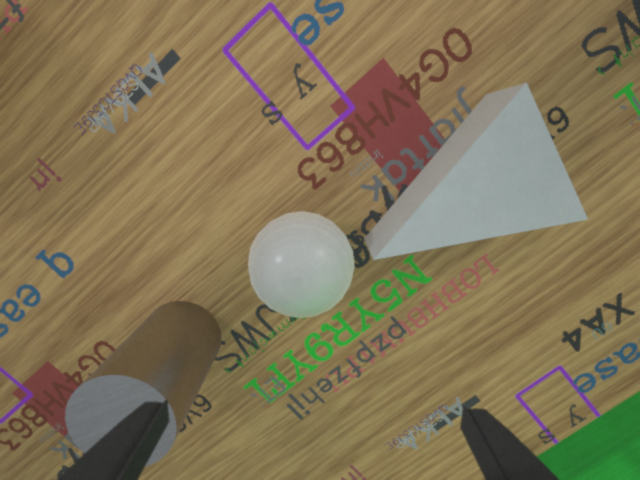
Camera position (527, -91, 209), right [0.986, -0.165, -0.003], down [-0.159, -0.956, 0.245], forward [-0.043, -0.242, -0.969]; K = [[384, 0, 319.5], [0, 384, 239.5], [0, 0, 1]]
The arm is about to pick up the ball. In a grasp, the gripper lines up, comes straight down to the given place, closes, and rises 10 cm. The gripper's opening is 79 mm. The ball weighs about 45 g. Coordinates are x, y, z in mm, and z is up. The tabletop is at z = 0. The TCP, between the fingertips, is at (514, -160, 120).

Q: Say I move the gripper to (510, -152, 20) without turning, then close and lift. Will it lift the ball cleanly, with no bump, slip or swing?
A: Yes.

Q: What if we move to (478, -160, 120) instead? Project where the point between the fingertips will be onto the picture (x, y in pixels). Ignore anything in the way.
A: (186, 432)

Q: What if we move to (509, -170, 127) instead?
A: (303, 463)
